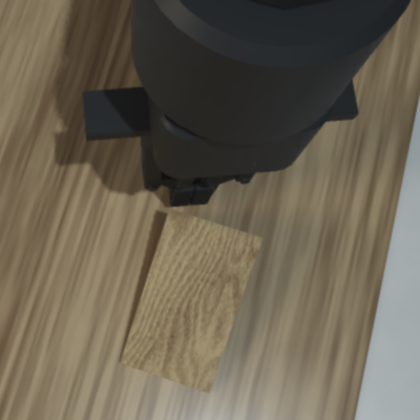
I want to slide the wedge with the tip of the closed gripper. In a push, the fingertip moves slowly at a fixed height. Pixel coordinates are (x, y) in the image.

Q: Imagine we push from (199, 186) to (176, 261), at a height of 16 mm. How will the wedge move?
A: It slides, and turns counterclockwise by about 25° (seen from above).
